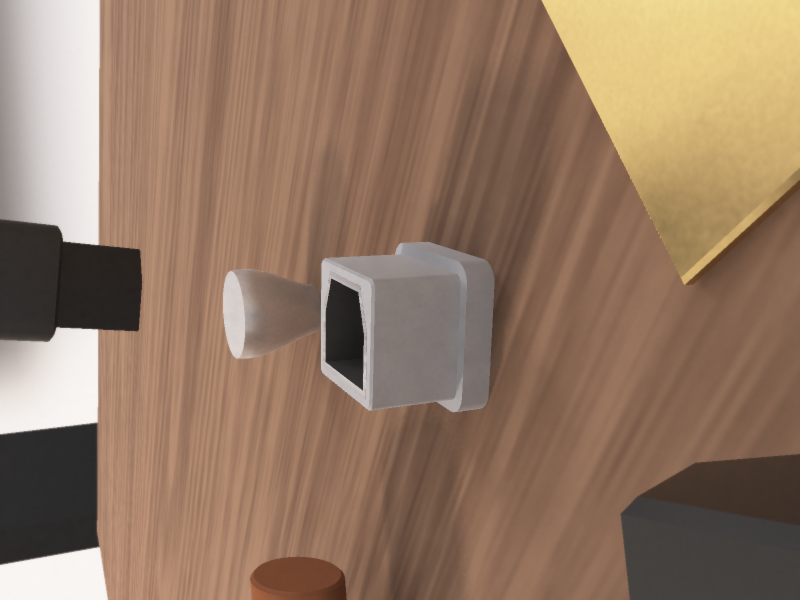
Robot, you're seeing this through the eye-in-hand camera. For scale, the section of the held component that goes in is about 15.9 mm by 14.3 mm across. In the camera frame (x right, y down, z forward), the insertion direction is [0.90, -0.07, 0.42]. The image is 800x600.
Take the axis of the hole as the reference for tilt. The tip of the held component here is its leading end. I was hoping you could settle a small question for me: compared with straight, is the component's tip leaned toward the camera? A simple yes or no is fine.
No
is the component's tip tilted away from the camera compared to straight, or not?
yes
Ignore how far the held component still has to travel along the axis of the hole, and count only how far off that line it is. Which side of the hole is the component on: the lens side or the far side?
the far side
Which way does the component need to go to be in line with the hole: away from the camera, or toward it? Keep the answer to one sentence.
It needs to go toward the camera.
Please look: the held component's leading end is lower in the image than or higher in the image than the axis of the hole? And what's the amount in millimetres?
higher, 10 mm
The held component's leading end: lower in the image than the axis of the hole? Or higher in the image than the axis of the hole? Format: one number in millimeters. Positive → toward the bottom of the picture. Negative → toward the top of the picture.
-10
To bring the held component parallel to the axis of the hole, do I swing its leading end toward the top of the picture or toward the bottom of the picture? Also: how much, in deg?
up, 7°
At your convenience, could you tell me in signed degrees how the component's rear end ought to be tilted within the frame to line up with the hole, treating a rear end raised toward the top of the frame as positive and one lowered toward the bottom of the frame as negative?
-7°
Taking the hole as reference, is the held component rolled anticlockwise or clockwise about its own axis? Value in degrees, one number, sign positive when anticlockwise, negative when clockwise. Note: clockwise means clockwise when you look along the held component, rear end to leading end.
10
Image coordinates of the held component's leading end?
(127, 289)
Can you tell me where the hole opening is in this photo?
(343, 330)
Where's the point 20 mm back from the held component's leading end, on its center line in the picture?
(7, 280)
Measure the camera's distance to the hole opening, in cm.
13.7 cm
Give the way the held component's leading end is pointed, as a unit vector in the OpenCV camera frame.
[0.81, 0.06, 0.58]
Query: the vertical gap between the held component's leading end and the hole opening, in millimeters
29 mm
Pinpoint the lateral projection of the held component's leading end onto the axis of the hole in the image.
(161, 346)
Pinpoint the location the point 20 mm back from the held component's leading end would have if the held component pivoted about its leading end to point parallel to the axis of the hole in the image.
(5, 296)
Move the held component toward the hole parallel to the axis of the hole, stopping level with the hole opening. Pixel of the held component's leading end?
(281, 280)
